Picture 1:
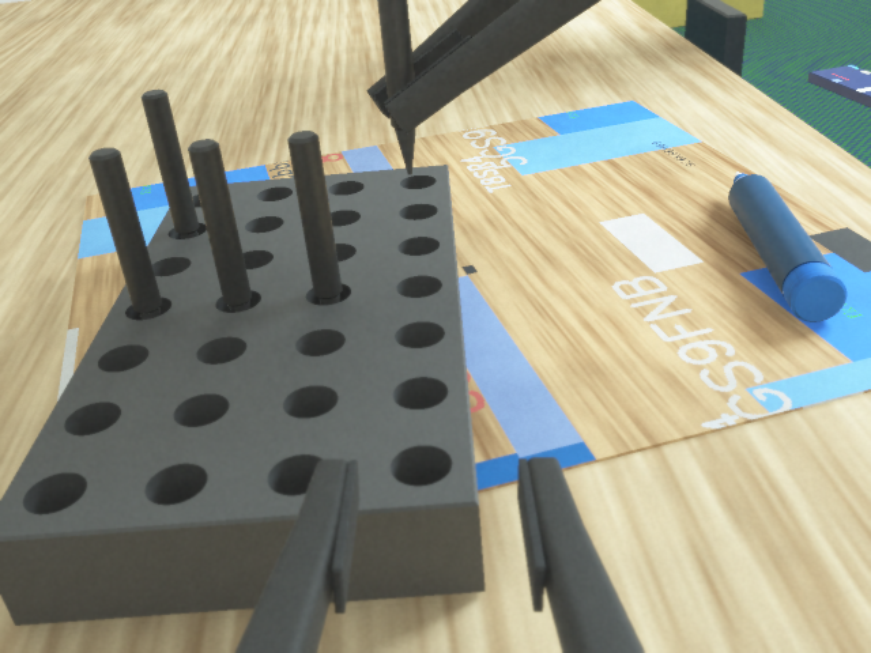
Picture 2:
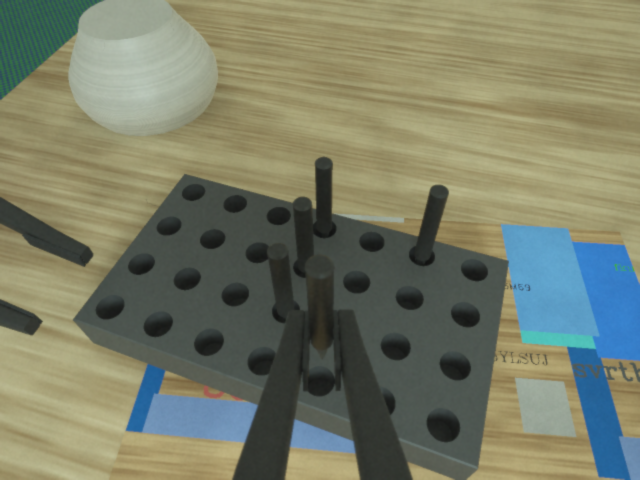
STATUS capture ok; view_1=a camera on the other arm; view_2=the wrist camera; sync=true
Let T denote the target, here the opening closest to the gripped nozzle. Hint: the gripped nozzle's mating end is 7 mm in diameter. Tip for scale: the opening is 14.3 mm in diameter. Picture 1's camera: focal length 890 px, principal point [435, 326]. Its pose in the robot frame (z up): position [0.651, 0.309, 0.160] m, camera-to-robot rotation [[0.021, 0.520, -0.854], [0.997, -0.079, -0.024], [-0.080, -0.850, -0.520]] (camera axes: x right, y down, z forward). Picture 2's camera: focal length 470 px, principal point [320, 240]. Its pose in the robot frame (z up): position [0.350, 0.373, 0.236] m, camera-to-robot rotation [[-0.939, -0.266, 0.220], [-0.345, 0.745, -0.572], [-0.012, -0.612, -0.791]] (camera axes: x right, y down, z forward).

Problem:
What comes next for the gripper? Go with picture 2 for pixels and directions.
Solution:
It's lined up and straight, so push it straight in.
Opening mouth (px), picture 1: [418, 246]
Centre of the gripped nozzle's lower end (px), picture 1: [409, 174]
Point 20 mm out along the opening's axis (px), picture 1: [413, 191]
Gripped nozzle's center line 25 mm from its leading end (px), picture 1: [402, 98]
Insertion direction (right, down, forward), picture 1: [0.08, 0.85, 0.52]
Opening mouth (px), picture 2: [319, 381]
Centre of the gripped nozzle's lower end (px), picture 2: [322, 357]
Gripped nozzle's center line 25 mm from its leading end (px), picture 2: [321, 329]
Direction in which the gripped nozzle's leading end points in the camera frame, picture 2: [0.02, 0.61, 0.79]
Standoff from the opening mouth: 25 mm
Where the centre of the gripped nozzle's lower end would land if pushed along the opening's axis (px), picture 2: [322, 380]
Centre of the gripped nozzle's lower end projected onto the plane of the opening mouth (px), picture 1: [417, 244]

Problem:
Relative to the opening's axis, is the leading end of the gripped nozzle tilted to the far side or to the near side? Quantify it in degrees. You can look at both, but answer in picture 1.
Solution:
0°

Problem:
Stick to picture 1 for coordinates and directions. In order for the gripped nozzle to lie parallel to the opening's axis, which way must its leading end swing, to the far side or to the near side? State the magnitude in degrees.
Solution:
0°
